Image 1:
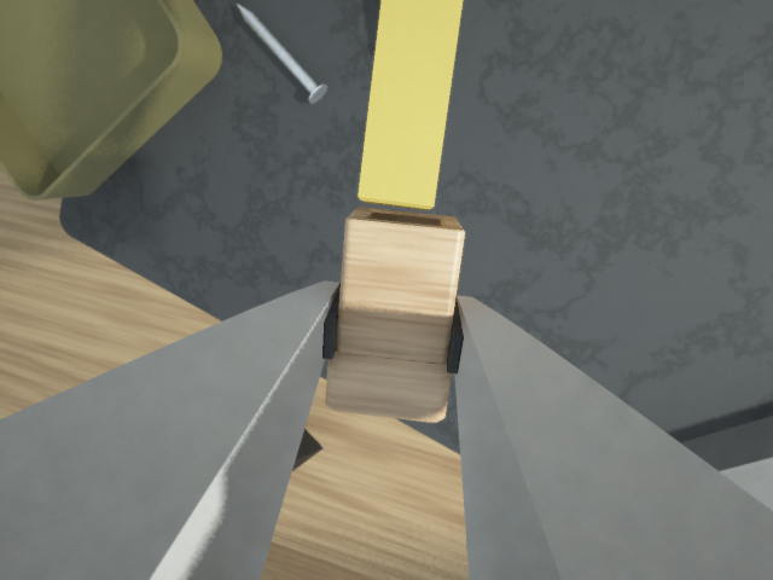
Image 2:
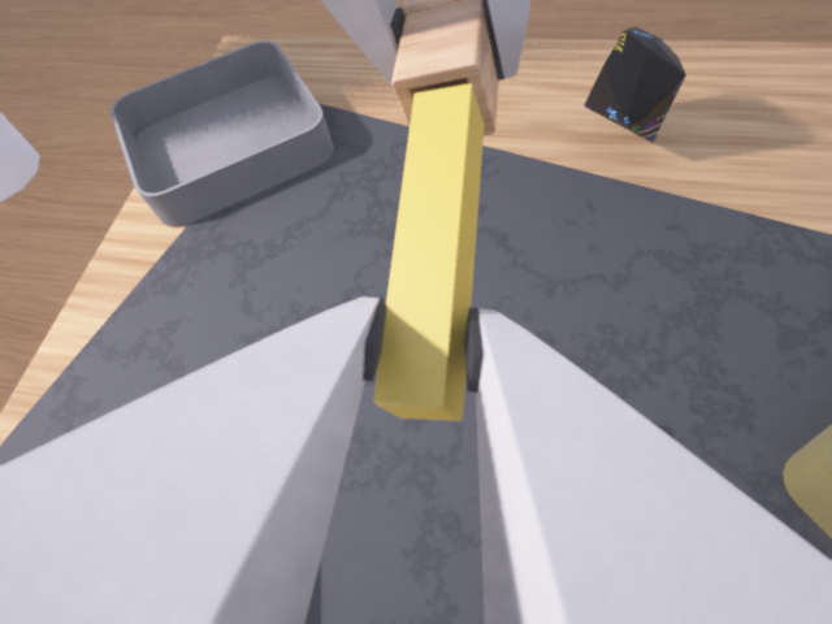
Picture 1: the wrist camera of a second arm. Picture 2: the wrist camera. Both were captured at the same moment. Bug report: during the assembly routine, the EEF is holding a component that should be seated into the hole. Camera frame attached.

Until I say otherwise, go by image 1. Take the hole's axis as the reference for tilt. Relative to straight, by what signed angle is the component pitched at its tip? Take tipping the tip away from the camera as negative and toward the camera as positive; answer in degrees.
+7°
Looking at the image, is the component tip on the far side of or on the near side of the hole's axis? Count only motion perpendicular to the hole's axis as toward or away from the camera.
Near side
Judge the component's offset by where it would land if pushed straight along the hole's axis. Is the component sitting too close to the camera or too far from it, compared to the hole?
Too close
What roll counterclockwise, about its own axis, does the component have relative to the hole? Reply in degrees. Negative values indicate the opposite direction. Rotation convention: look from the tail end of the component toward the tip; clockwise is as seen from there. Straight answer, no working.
0
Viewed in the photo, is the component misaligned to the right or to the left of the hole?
Left
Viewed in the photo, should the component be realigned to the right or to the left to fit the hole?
Right
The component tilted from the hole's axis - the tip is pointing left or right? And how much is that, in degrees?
Left, 1°
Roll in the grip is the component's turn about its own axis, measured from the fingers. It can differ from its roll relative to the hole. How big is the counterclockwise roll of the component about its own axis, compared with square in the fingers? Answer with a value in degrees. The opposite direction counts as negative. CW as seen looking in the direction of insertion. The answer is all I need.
20
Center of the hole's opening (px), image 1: (406, 217)
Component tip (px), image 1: (396, 206)
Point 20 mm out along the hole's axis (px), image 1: (416, 126)
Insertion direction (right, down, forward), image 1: [-0.10, 0.96, 0.27]
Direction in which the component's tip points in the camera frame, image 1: [-0.13, 0.98, 0.14]
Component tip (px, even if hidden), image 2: (450, 107)
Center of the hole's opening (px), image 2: (445, 108)
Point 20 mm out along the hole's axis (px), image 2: (437, 160)
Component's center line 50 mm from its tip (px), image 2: (434, 267)
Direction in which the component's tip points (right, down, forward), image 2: [0.10, -0.93, 0.35]
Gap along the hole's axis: 2.6 mm
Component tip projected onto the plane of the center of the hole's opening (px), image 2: (451, 101)
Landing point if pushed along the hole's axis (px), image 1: (394, 217)
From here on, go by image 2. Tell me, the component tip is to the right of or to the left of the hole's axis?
Right
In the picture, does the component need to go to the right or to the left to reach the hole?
It needs to go to the left.
